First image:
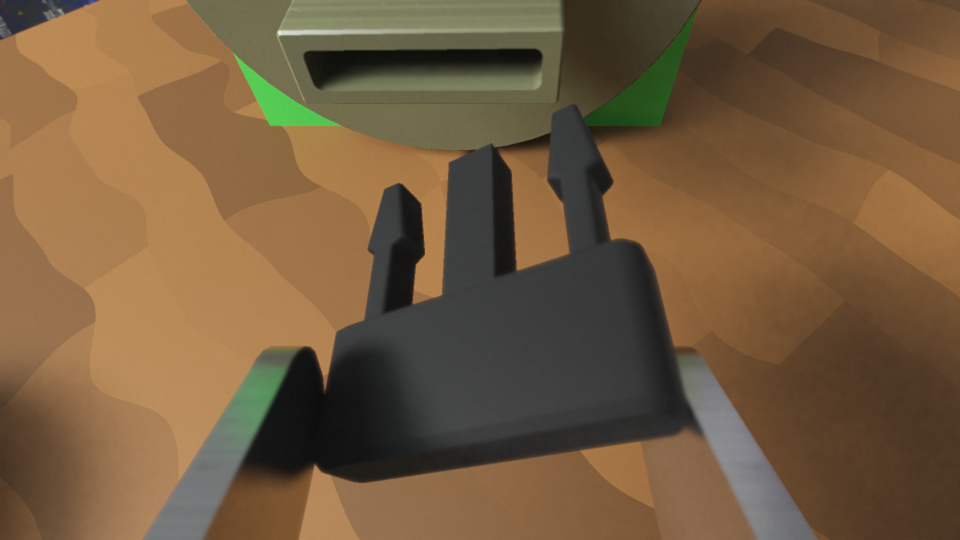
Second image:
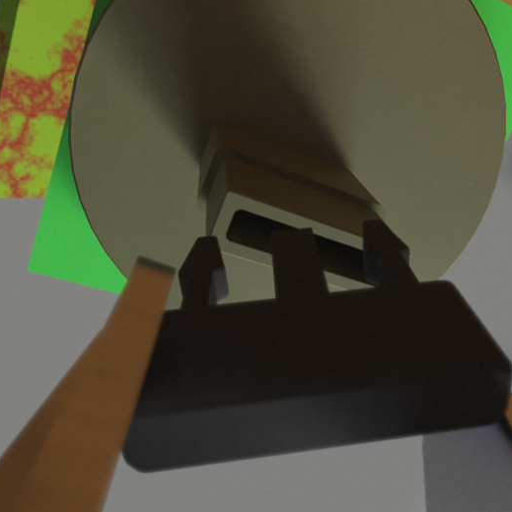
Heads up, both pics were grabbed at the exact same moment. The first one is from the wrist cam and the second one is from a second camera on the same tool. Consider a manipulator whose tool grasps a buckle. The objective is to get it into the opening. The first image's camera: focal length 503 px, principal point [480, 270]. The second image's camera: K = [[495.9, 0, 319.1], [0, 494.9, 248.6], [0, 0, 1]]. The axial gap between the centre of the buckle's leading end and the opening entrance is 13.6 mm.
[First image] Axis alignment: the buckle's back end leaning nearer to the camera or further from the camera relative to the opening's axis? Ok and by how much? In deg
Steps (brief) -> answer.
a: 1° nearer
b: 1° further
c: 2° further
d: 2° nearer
If it were straight, the buckle would be seen about 45° from end-on
It's seen about 43° from end-on
Its back end leans 45 - 43 = 2° nearer to the camera, so its leading end points further from the camera
=> d
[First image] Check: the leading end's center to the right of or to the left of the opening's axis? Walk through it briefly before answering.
Leading end at [480, 164], opening at [423, 70]
Gap along the axis ≈ 13.6 mm
Pushed straight in, it lands at [485, 99]
Its miss has a component of 65.8 px to the right
Scale that way ≈ 6.81 px/mm
Offset = 65.8 / 6.81 = 9.7 mm
=> right
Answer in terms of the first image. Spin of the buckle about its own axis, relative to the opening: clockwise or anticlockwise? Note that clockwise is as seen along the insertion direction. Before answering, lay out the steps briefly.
Across its leading end, its midline runs from [394, 201] to [583, 119]
Matched to the opening, that would run from [372, 168] to [590, 160]
So it's rolled about 27° anticlockwise
=> anticlockwise
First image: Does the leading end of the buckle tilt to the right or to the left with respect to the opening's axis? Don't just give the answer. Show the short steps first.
Leading end at [480, 164]
30 mm back along its center line: [480, 368]
If it were straight, that would be at [463, 373]
The difference has a component of 15.2 px to the right
At about 9.65 px/mm, that's 15.2 / 9.65 = 1.6 mm
Its back end leans asin(1.6 / 30) = 3° that way, so its leading end points to the left
=> left
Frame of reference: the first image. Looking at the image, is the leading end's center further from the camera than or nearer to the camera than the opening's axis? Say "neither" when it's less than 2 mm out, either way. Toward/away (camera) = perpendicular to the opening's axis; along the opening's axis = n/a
further
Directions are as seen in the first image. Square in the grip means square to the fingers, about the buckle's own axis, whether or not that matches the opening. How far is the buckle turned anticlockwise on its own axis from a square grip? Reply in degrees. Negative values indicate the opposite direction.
30
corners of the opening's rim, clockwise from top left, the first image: [300, 50], [543, 48], [540, 90], [315, 90]
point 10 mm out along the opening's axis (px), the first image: [414, 117]
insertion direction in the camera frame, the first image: [0.06, -0.84, 0.54]
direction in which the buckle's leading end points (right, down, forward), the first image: [0.00, -0.82, 0.58]
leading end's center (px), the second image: [292, 243]
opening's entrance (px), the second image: [313, 250]
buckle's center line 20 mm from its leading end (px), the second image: [303, 311]
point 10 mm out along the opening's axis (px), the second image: [324, 274]
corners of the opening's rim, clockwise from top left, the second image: [236, 207], [395, 261], [380, 288], [223, 239]
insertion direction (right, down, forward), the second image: [-0.20, -0.42, 0.89]
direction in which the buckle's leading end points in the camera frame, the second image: [-0.12, -0.43, 0.89]
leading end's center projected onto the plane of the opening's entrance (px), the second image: [281, 214]
